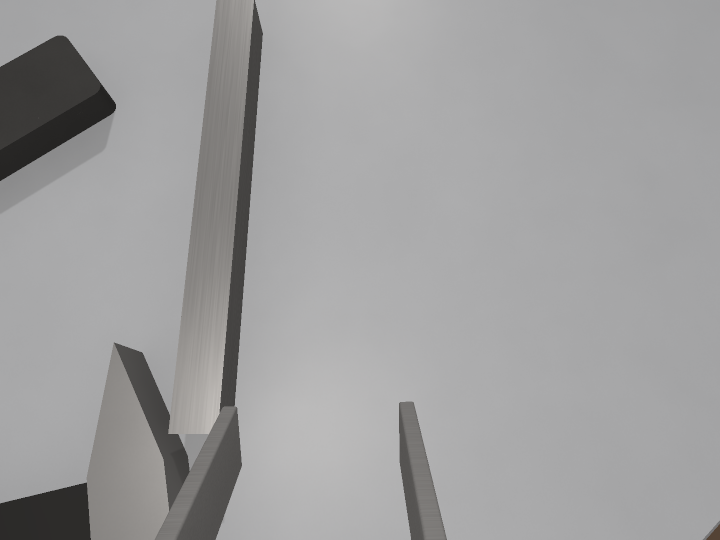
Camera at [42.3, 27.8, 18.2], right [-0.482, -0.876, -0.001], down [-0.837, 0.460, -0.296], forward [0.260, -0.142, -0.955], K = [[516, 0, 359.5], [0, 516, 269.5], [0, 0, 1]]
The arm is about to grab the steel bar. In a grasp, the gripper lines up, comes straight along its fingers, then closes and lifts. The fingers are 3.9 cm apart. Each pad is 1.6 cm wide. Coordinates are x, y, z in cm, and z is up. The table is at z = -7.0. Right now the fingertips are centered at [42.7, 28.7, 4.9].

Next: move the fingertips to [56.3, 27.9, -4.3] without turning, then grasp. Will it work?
Yes
